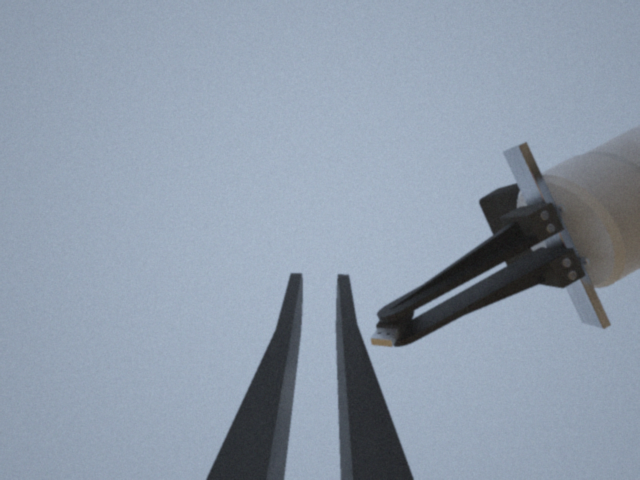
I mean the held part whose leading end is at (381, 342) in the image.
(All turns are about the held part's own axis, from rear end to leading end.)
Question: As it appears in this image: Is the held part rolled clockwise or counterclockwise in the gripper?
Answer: clockwise

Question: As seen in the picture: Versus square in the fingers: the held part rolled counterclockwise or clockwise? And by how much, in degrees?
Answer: clockwise, 19 degrees

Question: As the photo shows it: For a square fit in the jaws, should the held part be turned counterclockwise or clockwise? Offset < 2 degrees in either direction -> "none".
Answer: counterclockwise
